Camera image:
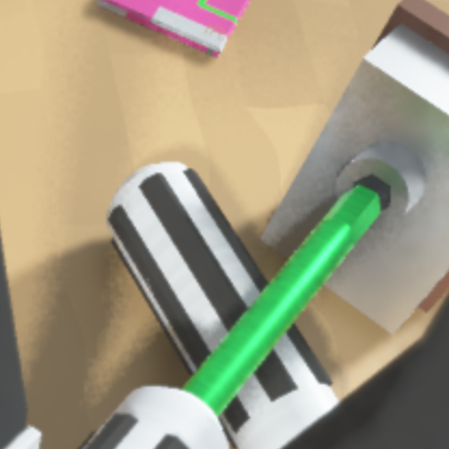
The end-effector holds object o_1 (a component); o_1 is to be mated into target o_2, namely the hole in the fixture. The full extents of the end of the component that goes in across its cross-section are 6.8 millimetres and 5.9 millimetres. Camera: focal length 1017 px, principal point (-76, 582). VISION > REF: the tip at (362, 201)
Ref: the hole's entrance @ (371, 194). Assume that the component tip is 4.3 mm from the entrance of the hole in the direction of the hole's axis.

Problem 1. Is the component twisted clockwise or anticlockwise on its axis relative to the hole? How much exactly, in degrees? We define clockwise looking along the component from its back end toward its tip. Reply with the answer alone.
anticlockwise, 8°
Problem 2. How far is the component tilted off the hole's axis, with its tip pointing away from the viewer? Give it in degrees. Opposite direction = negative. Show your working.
Tip at (362, 201)
50 mm back along its center line: (206, 393)
If it were straight, that would be at (191, 375)
The difference has a component of 3.0 px away from the viewer
At about 4.46 px/mm, that's 3.0 / 4.46 = 0.7 mm
Its back end leans asin(0.7 / 50) = 1° that way, so its tip points toward the viewer
Answer: -1
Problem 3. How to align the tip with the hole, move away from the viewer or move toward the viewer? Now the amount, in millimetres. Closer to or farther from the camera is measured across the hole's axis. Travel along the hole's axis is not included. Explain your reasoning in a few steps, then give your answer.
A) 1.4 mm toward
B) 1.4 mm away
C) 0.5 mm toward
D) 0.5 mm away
Tip at (362, 201), hole at (371, 194)
Gap along the axis ≈ 4.3 mm
Pushed straight in, it lands at (376, 188)
Its miss has a component of 7.4 px toward the viewer
Scale that way ≈ 5.35 px/mm
Offset = 7.4 / 5.35 = 1.4 mm
Answer: B
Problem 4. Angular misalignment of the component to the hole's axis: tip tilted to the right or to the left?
left
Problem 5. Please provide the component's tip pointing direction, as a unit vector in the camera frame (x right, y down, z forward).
[0.62, -0.71, 0.35]
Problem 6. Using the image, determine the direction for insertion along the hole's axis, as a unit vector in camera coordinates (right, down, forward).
[0.67, -0.65, 0.36]
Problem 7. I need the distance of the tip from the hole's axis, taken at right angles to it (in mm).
1.4 mm
